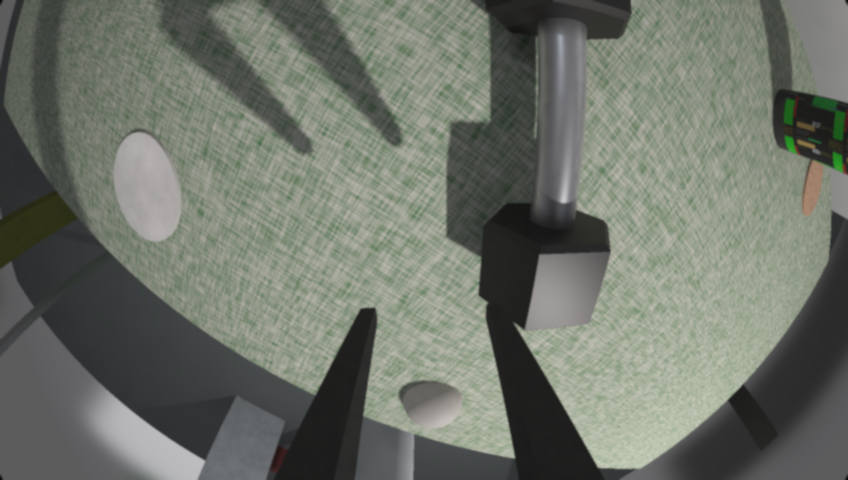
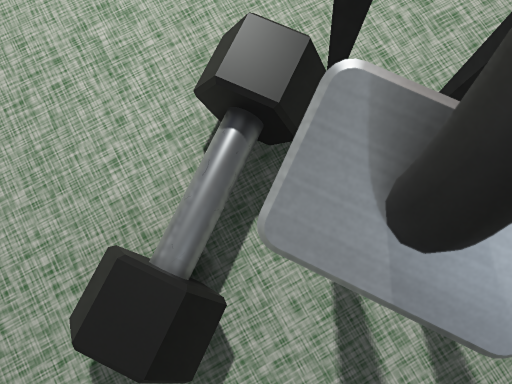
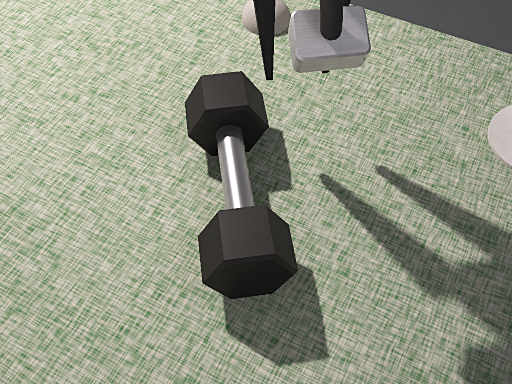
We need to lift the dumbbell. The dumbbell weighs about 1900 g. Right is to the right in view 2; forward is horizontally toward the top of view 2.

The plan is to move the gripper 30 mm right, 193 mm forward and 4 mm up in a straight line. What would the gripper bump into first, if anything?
Nothing
